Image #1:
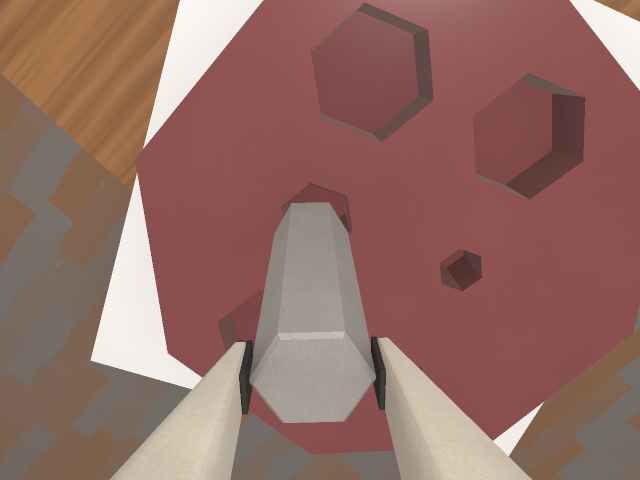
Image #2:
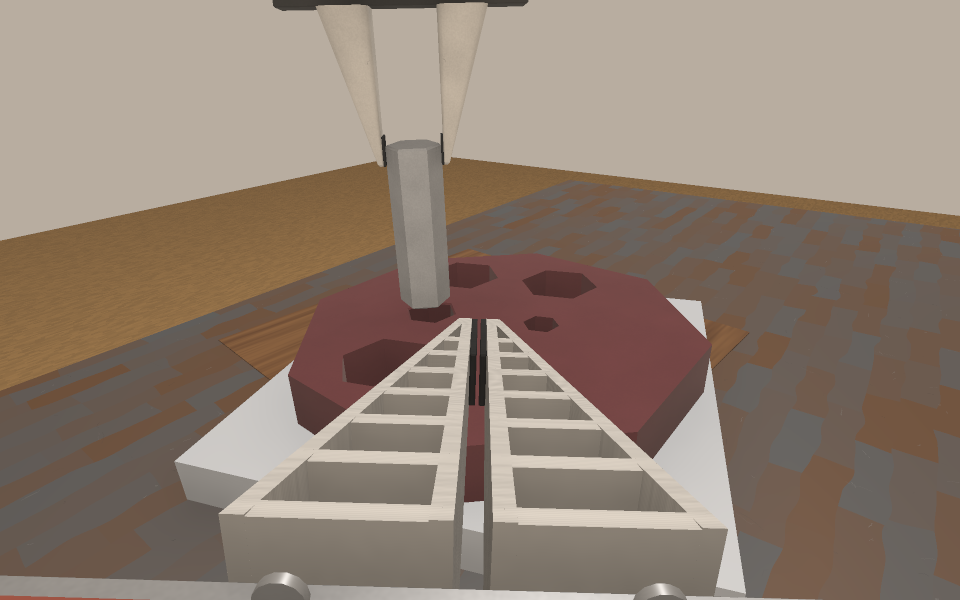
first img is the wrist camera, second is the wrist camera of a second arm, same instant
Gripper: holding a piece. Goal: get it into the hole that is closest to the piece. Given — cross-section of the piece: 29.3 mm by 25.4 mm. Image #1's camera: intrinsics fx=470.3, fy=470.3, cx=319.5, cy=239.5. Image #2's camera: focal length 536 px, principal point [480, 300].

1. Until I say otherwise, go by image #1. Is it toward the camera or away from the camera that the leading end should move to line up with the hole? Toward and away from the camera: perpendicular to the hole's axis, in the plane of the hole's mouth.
Toward
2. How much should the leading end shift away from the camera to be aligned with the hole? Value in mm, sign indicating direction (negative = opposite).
-2.0
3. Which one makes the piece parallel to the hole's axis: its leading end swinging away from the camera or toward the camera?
Away
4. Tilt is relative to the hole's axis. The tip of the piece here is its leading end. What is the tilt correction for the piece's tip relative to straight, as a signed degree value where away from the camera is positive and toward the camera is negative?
+3°
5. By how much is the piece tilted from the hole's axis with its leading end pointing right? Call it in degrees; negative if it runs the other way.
0
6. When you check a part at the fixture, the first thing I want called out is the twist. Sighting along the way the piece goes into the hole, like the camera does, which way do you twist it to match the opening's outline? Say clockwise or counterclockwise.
clockwise
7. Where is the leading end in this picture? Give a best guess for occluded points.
[311, 231]
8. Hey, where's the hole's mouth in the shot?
[317, 219]
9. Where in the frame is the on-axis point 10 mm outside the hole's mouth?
[317, 227]
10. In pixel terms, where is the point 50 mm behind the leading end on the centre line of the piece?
[311, 293]
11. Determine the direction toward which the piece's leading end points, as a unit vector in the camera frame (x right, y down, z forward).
[-0.02, -0.39, 0.92]
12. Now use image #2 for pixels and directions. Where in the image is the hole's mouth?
[431, 311]
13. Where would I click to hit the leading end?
[425, 299]
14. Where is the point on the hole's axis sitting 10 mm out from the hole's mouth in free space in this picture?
[430, 296]
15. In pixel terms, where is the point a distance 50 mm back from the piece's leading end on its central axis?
[419, 219]
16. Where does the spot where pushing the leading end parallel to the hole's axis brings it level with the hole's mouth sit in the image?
[426, 313]
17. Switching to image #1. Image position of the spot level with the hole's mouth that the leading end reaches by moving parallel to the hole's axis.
[310, 224]
